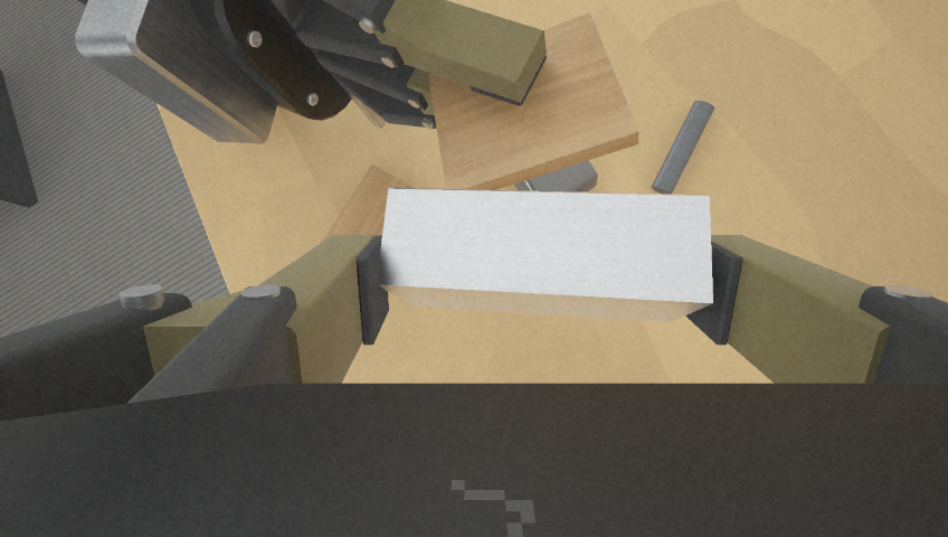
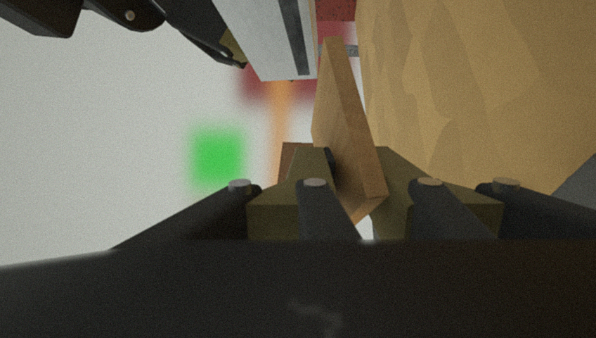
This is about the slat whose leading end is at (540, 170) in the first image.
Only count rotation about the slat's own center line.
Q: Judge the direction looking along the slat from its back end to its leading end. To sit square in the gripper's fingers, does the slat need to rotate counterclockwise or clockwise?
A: Counterclockwise

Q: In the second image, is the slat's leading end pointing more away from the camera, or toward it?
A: Away

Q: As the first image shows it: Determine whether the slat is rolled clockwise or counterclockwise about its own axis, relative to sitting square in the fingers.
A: Counterclockwise

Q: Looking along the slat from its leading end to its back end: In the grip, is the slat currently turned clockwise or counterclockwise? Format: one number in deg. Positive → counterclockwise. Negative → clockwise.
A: +2.7
